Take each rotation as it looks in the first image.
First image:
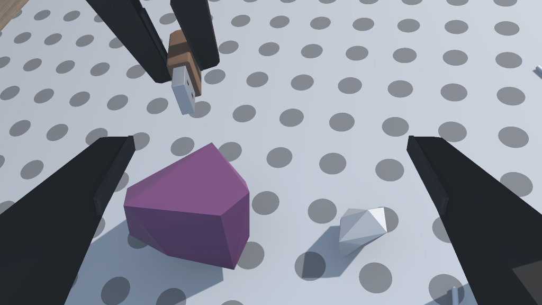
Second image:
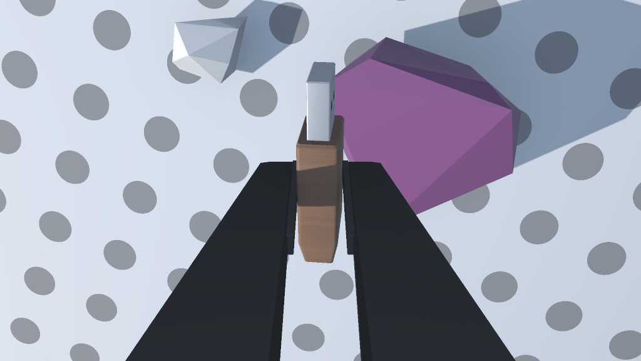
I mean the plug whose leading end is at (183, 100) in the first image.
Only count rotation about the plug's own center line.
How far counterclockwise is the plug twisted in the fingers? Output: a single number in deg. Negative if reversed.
-5.8
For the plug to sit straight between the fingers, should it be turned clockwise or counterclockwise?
Counterclockwise
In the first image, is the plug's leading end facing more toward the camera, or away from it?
Toward
